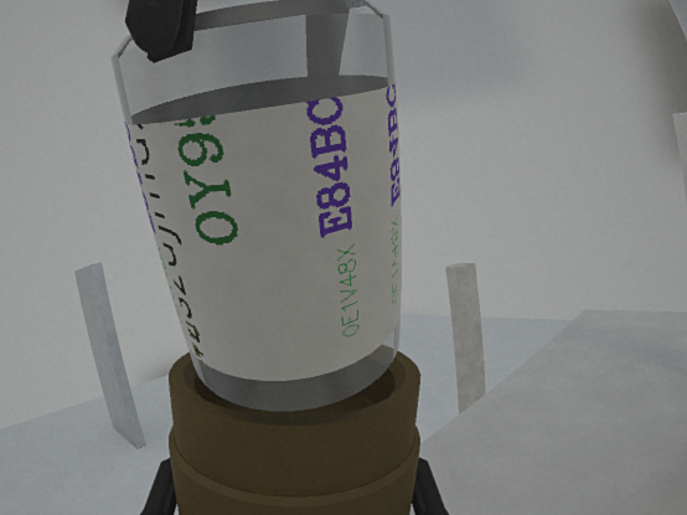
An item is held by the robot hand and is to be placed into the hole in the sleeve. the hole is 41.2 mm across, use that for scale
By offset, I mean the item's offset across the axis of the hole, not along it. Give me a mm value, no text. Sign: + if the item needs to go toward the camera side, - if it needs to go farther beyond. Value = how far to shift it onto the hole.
-9.7

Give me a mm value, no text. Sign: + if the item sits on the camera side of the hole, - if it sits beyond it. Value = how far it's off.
9.7

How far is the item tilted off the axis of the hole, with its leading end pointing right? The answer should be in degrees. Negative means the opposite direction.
7

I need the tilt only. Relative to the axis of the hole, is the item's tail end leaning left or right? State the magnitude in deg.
7° left

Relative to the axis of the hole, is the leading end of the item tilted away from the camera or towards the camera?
away

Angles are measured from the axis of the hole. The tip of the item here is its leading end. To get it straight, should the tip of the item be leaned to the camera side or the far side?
Lean it 20° to the camera side.
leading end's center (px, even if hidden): [296, 343]
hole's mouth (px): [294, 366]
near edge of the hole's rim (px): [294, 411]
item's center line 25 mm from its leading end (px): [276, 211]
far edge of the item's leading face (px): [292, 295]
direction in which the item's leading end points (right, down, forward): [0.12, 0.81, 0.57]
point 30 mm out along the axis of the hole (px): [294, 216]
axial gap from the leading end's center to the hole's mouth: 8.0 mm
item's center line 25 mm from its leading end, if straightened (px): [295, 200]
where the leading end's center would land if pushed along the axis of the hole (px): [295, 385]
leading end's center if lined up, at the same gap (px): [294, 328]
